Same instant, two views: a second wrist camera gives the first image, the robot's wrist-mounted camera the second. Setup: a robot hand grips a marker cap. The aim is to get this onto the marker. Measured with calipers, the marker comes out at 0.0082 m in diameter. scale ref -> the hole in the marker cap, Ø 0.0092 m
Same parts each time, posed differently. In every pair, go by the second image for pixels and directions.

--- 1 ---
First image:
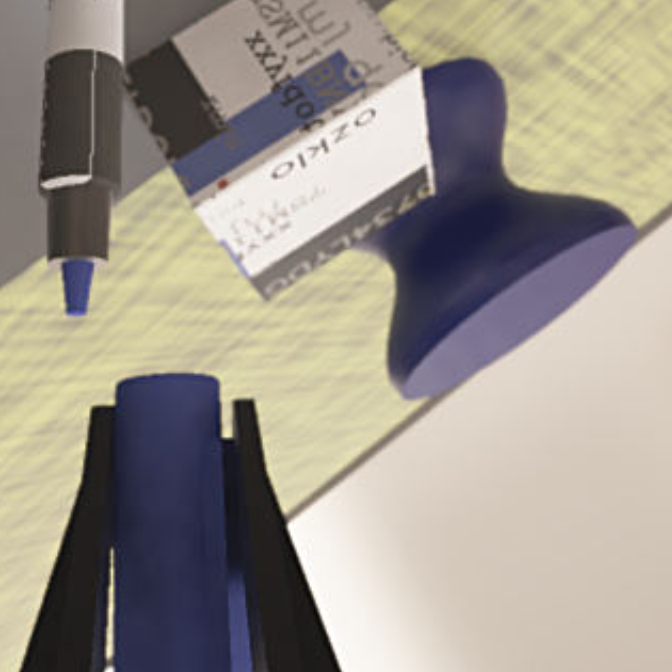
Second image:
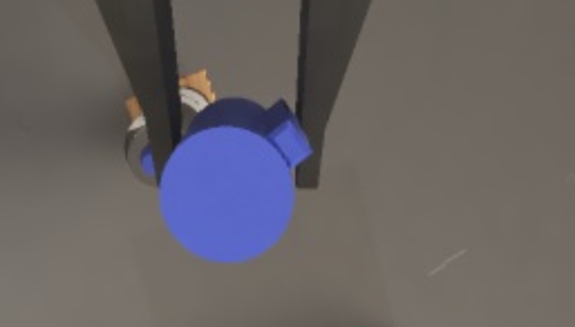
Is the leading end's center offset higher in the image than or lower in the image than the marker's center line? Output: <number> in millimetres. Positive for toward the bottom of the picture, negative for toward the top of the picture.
-2.9
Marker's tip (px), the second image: (151, 164)
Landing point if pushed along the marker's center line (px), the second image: (235, 141)

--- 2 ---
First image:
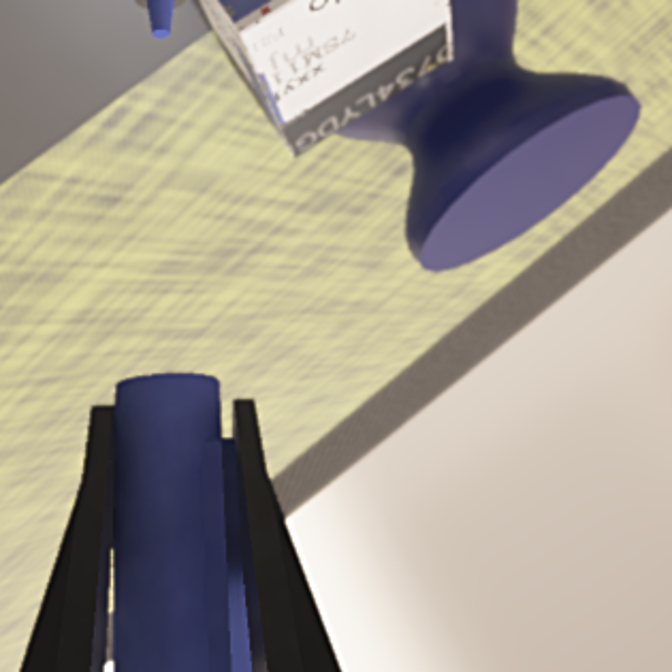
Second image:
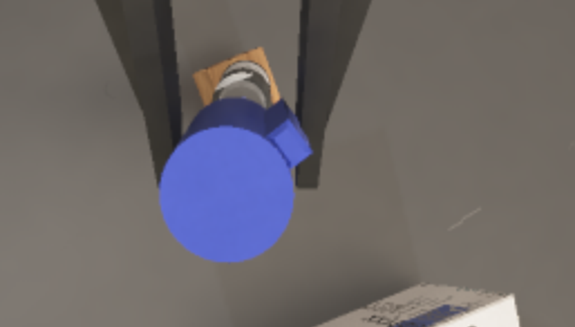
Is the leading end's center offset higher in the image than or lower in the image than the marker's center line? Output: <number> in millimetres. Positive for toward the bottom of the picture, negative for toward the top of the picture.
0.0
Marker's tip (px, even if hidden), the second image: (240, 113)
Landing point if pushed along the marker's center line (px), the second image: (240, 113)

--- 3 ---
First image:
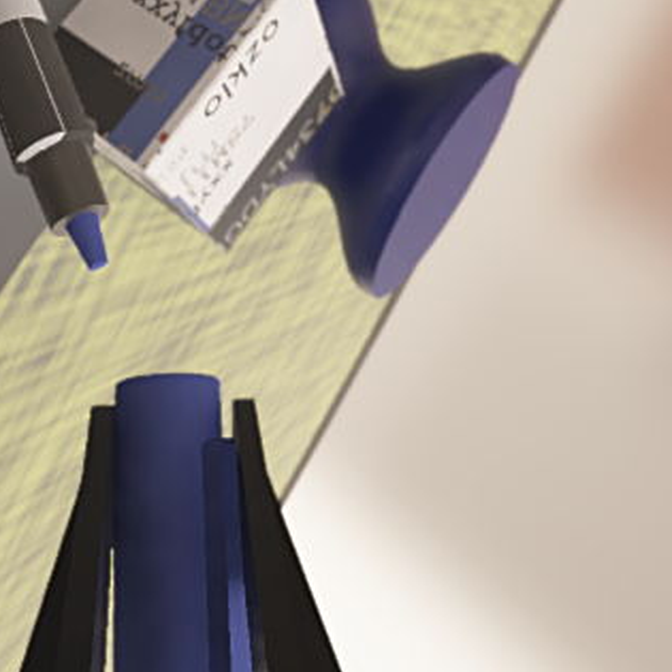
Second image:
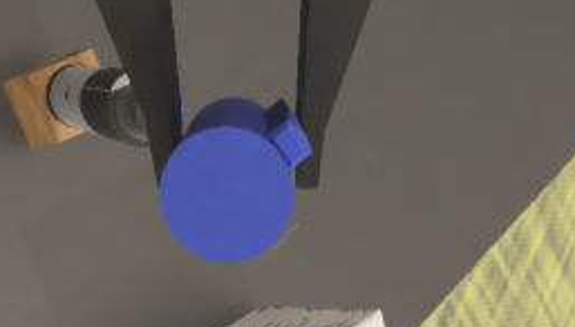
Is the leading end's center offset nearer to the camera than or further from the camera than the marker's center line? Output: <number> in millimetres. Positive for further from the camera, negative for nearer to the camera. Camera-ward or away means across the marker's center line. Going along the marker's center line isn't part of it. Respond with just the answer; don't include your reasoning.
3.2
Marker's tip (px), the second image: (176, 115)
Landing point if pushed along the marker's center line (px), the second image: (195, 140)
